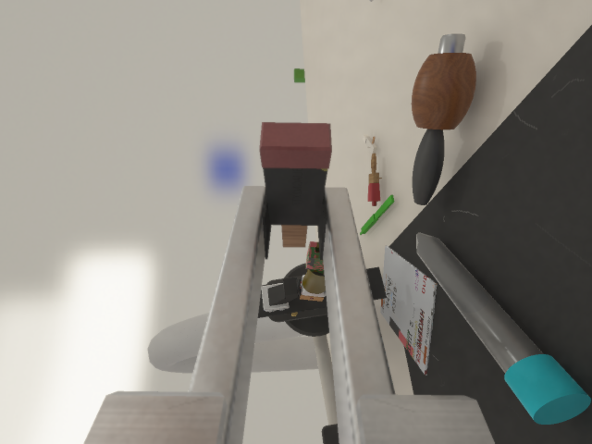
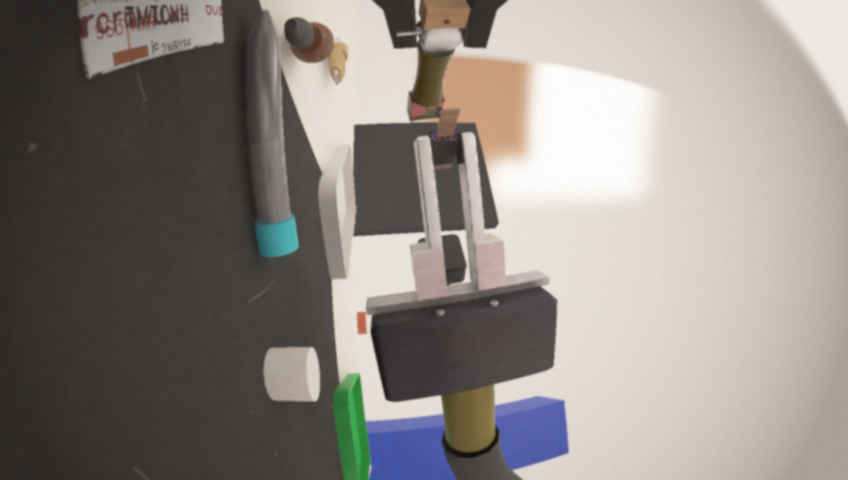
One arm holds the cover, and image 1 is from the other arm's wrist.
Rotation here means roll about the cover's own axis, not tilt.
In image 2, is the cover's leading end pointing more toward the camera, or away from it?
away

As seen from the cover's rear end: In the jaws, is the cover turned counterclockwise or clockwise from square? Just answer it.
counterclockwise

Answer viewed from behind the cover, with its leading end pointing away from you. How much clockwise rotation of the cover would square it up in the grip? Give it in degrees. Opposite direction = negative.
13.0

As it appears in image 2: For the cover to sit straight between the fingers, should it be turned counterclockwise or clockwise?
clockwise
